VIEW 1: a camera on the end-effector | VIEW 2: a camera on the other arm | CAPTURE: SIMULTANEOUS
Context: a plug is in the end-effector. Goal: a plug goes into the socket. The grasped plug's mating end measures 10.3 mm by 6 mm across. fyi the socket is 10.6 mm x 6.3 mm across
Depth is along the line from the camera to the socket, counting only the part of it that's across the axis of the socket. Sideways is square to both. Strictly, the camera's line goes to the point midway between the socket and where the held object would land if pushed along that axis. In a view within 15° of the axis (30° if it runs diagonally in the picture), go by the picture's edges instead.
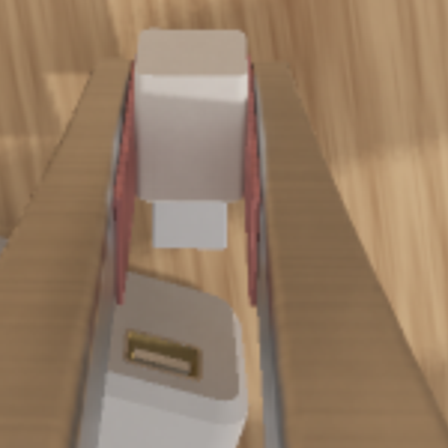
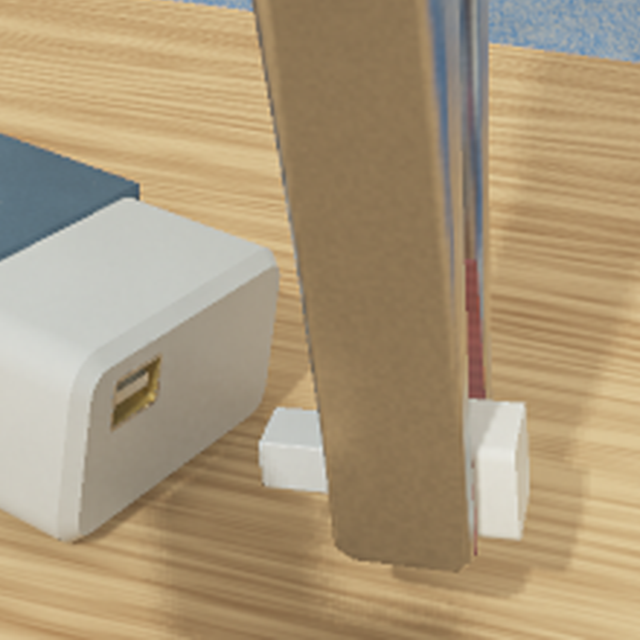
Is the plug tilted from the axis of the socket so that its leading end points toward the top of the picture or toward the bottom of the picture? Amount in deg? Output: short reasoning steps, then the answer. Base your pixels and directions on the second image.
Leading end at (269, 446)
20 mm back along its center line: (437, 462)
If it were straight, that would be at (422, 514)
The difference has a component of 54.2 px toward the top of the picture
At about 8.47 px/mm, that's 54.2 / 8.47 = 6.4 mm
Its rear end leans asin(6.4 / 20) = 19° that way, so its leading end points toward the bottom of the picture
So: Down, 19°
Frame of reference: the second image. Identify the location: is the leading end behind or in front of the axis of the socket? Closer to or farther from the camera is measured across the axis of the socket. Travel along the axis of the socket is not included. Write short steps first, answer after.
The second image: leading end at (269, 446), socket at (136, 391)
The first image: leading end at (189, 234), socket at (163, 354)
Let g be the gap along the axis, d the offset away from the second image's camera, and s the offset downward in the second image
s ≈ -0.6 mm
In the second image it looks 17.4 mm out along the axis: 0.91 g + 0.42 d = 17.4
In the first image it looks -1.8 mm across the axis (right is positive): -0.93 d + 0.37 s = -1.8
Solving: g = 18.3 mm, d = 1.7 mm
So: Behind
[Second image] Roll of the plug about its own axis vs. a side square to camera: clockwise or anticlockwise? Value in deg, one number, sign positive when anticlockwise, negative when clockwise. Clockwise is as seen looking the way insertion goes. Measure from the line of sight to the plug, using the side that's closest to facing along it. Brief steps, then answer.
Across its leading end, its midline runs from (267, 423) to (270, 468)
Square to the camera, that would run from (269, 421) to (268, 470)
So it's rolled about 27° anticlockwise
So: 27
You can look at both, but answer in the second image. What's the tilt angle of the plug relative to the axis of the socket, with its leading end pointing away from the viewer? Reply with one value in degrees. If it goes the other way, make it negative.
-8
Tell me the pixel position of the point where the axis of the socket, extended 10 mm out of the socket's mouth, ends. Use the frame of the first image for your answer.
(184, 292)
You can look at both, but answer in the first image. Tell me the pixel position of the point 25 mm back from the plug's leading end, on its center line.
(191, 81)
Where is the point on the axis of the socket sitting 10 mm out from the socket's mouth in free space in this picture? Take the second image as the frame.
(203, 421)
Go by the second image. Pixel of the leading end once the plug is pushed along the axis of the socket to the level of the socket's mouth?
(143, 389)
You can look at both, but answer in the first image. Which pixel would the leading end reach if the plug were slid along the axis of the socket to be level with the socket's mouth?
(152, 349)
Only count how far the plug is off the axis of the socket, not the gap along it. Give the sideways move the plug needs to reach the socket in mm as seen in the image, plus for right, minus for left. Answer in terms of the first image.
+1.8 mm
